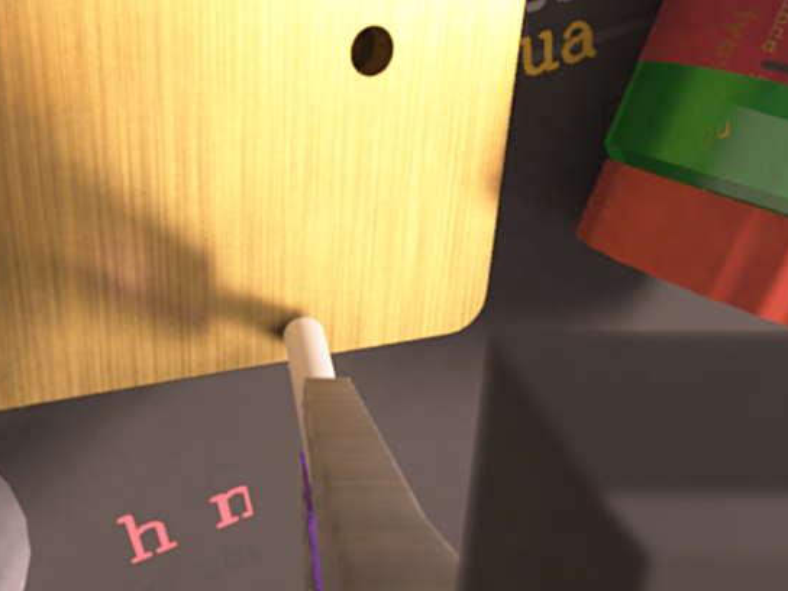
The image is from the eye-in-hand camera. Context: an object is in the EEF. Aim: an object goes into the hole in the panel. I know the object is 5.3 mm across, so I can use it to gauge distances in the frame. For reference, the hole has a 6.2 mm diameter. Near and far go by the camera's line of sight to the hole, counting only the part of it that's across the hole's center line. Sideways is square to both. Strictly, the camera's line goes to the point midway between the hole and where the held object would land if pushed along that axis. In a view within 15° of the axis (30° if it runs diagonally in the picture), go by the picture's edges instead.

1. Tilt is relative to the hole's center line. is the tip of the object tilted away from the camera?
yes
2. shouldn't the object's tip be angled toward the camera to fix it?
yes
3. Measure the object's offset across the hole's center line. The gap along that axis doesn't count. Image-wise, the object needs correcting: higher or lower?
Higher
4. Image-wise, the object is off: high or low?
Low
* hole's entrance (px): (372, 51)
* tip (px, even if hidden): (302, 331)
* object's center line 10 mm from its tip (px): (311, 371)
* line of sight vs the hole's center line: 29 degrees
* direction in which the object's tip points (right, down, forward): [-0.04, -0.51, 0.86]
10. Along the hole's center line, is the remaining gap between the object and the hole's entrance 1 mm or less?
yes
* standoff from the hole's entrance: 0.08 cm
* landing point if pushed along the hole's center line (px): (300, 329)
